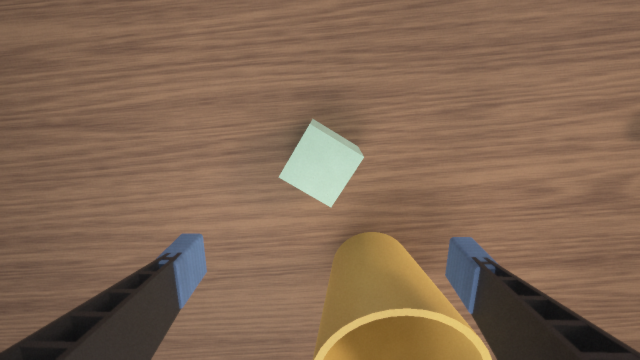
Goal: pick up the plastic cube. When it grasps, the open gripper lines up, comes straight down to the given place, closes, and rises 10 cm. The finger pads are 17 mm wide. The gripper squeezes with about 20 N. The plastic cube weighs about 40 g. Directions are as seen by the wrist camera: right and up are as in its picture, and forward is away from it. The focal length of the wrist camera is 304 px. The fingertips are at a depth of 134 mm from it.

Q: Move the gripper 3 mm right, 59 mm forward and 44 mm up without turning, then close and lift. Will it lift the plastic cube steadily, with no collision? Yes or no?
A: Yes

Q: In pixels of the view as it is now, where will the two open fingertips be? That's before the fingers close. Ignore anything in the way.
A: (245, 162) and (412, 163)
